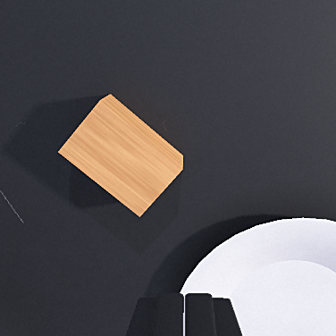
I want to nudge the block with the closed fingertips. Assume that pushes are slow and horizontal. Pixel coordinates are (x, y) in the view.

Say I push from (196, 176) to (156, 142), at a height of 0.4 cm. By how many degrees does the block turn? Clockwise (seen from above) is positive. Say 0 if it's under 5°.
-19
